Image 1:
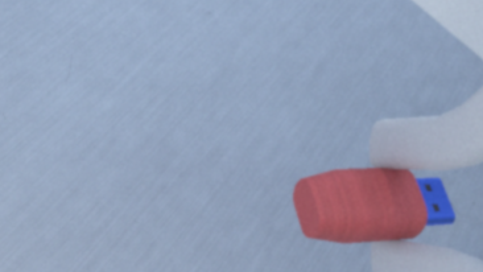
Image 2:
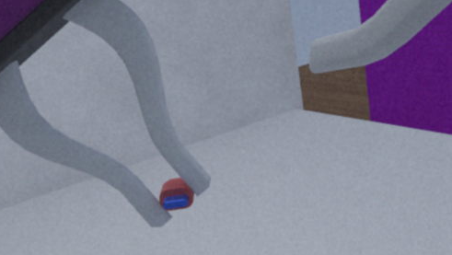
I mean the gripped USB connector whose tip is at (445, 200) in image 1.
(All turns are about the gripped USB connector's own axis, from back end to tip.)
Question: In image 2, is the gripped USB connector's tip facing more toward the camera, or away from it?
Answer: Toward
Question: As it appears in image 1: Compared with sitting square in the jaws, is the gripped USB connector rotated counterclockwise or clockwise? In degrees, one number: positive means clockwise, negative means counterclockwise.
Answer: -31
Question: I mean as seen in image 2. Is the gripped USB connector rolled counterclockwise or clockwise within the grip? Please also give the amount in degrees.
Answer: Clockwise, 31 degrees
